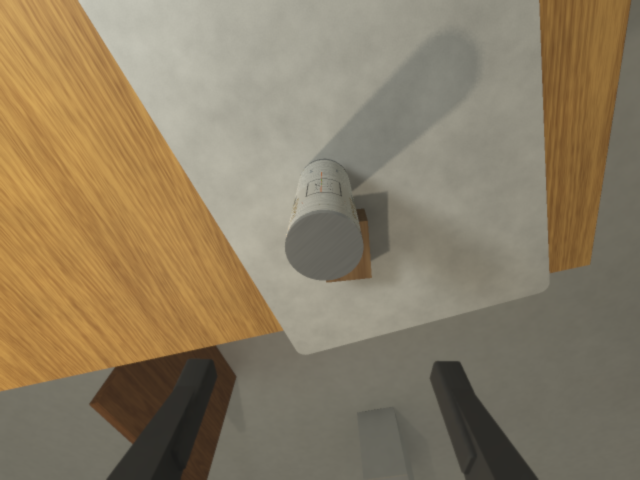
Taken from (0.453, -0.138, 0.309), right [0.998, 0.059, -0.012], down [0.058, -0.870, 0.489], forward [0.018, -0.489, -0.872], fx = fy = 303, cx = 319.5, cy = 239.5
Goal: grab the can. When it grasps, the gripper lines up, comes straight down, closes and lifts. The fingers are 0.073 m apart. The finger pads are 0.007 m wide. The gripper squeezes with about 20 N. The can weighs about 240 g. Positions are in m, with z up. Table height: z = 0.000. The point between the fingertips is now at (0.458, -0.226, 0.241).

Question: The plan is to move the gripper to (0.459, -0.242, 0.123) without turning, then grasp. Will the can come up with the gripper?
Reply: Yes

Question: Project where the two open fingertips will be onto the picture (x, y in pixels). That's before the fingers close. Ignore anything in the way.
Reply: (271, 240) and (375, 241)
